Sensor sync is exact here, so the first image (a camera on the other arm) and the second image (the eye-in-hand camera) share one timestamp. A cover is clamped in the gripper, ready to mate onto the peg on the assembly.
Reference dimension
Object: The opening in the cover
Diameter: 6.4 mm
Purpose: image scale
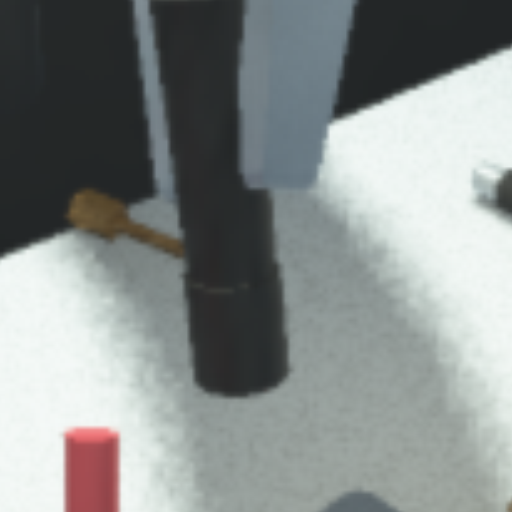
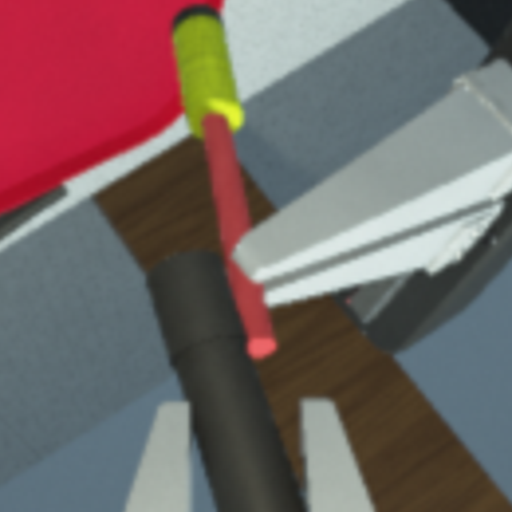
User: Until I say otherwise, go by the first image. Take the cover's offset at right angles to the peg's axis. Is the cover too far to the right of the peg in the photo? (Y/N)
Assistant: Y
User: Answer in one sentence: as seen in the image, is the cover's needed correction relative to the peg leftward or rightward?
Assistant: Its needed correction is leftward.
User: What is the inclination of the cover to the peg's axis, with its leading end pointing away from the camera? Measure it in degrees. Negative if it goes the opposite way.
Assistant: 14
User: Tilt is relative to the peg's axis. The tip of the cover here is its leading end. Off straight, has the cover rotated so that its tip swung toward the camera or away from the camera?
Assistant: Away from the camera
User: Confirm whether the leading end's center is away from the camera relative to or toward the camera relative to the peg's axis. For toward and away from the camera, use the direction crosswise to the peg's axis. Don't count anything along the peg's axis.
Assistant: away
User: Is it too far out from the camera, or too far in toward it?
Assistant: Too far out from the camera, 23 mm.
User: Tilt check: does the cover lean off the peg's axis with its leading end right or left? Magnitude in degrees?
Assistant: right, 6 degrees
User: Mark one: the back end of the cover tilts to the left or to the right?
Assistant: left
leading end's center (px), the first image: (242, 376)
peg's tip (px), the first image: (90, 433)
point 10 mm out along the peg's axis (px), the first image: (90, 342)
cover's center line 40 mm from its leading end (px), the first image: (209, 62)
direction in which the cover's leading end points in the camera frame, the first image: [0.13, 0.97, 0.23]
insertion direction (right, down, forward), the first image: [0.00, 1.00, -0.01]
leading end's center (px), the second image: (183, 269)
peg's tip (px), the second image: (258, 347)
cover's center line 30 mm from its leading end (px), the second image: (243, 454)
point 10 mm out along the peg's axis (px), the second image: (267, 396)
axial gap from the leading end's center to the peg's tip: 2 mm
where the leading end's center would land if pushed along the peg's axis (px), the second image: (182, 260)
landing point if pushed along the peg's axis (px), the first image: (241, 389)
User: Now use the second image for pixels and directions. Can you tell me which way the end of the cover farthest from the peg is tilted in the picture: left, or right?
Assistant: Right
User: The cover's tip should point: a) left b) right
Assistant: b
